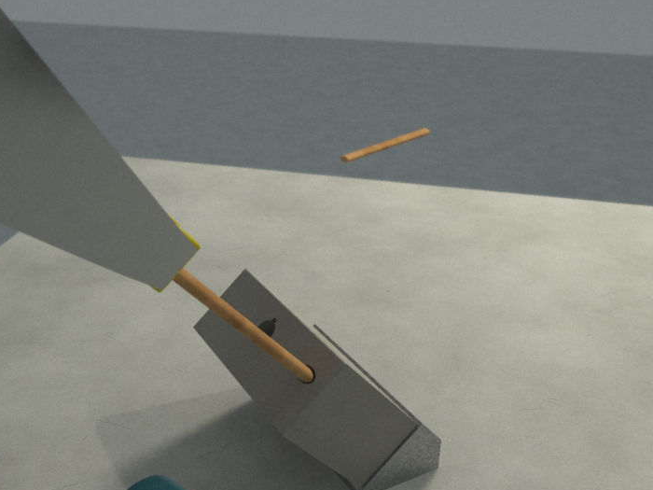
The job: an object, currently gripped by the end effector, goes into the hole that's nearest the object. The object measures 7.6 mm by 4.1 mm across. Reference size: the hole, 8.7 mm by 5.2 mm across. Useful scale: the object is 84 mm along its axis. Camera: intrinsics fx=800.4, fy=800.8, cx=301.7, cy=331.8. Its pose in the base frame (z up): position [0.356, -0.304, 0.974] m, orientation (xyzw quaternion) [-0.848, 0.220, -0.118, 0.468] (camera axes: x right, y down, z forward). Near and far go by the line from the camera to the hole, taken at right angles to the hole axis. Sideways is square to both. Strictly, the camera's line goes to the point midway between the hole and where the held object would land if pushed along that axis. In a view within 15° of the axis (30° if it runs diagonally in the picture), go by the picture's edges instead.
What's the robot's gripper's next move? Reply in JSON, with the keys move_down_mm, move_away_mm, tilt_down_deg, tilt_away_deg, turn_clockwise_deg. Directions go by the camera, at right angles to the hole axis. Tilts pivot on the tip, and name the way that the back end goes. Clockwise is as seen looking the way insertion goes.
{"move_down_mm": -0.2, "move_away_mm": 0.1, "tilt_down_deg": 0, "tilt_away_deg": 0, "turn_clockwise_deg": 0}

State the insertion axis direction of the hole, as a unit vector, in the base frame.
[0.64, 0.00, -0.77]

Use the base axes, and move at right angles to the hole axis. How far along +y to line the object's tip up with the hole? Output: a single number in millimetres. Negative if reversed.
0

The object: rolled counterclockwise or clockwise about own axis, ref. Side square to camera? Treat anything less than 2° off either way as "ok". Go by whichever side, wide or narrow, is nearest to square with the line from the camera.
Clockwise

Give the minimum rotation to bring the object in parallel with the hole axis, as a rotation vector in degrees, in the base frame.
[0, 0, 0]

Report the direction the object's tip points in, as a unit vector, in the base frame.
[0.64, 0.00, -0.77]
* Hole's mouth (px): (305, 373)
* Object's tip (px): (305, 374)
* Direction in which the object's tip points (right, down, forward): [0.57, 0.48, 0.67]
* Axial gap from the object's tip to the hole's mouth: 0 mm
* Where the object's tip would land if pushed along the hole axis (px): (305, 374)
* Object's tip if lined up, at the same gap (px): (305, 373)
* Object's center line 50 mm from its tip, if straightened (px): (198, 290)
